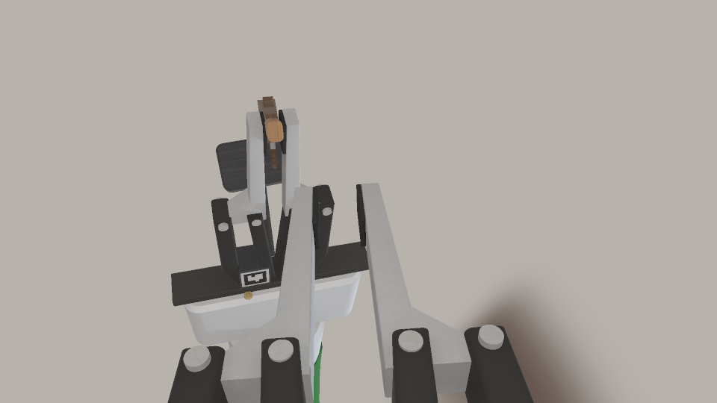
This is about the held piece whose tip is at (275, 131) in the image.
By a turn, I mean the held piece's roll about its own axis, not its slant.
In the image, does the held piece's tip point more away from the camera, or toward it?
Toward
